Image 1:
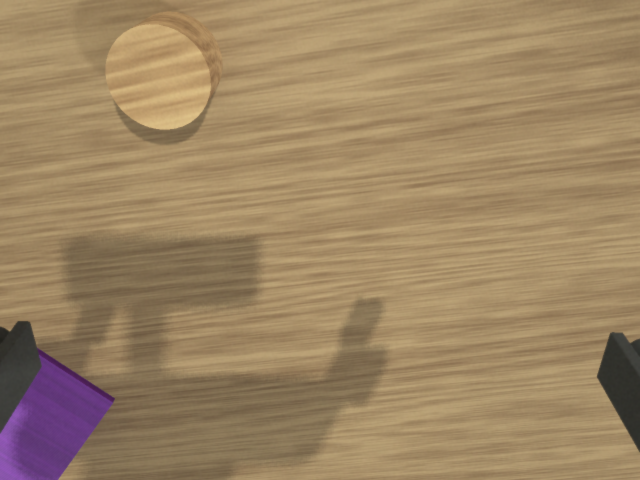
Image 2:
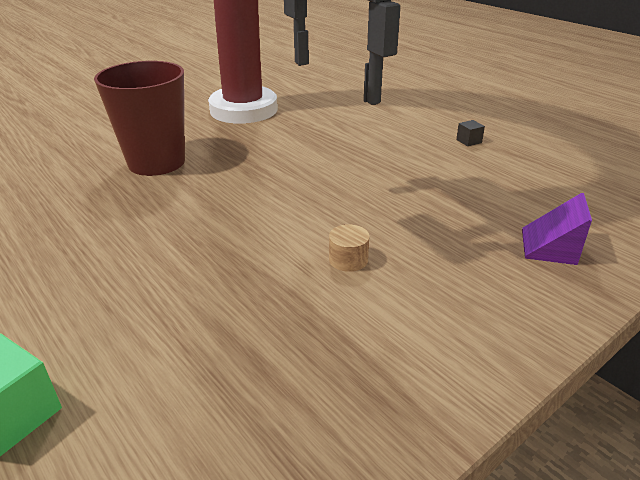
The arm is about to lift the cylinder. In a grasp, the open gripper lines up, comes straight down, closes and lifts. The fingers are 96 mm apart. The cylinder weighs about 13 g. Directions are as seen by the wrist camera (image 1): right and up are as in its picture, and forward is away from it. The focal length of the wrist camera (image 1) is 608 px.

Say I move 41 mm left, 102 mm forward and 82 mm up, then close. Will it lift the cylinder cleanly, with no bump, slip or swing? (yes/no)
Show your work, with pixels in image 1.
Open fingertips: [56, 49] and [341, 55]
Their height above the table: 7 mm
Way in: clear.
The fingers overlap it by 17 mm from their tips.
Width at the pads: 32 mm
Once gripped, the pads press on it head-on.
Weight: about 13 g
Center of mass: [167, 69], 5 mm horizontally from the middle of where it's gripped
The pads can hold that.
Answer: yes
